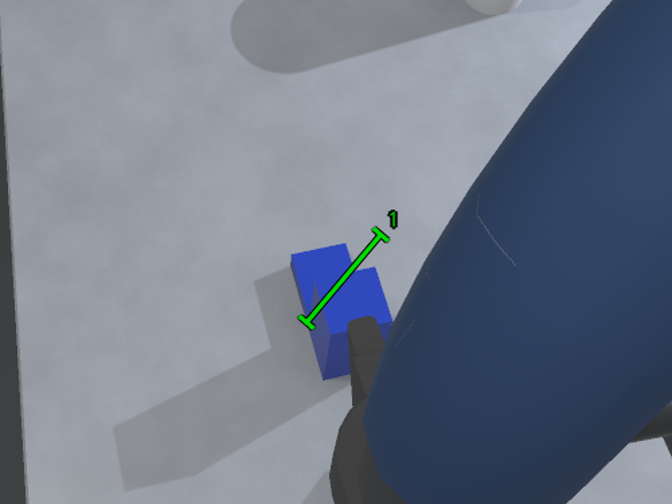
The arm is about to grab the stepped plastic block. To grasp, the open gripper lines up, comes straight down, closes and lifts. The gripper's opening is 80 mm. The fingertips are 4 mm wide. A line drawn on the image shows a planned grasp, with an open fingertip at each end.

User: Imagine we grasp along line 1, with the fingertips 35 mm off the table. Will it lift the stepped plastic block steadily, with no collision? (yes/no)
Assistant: no
